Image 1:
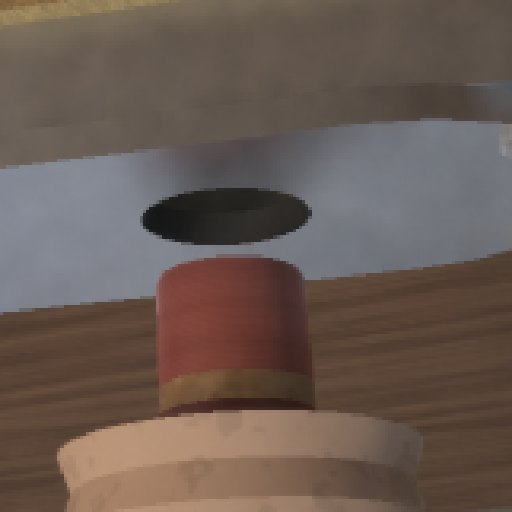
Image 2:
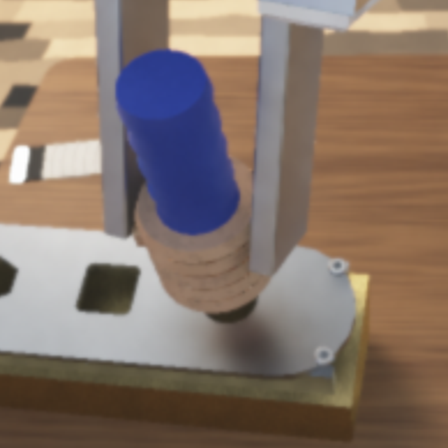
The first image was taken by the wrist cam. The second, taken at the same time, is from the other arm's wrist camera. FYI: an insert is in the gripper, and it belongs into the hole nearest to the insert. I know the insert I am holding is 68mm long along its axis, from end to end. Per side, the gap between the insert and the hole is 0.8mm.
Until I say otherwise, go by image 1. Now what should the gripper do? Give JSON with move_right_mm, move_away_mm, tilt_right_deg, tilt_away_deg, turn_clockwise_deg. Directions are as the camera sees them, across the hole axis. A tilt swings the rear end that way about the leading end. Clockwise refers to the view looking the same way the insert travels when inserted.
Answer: {"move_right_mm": 0.0, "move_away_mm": 0.0, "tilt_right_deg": 0, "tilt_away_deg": 0, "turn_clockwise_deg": 0}
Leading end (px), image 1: [230, 278]
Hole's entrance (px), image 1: [226, 217]
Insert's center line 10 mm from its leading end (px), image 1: [238, 418]
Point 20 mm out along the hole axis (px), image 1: [242, 500]
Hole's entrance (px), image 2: [229, 298]
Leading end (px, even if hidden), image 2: [226, 288]
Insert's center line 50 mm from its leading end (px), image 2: [182, 151]
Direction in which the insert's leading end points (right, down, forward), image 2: [0.09, 0.49, 0.86]
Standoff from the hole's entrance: 5 mm
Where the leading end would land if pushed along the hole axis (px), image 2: [229, 298]
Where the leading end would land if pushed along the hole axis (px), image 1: [226, 217]
